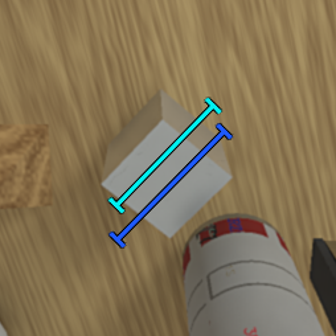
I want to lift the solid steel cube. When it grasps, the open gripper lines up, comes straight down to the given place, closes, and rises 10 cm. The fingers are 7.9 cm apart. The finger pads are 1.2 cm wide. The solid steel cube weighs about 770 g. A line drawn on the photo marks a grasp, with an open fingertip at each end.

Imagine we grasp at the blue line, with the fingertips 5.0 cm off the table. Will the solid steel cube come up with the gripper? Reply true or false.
false
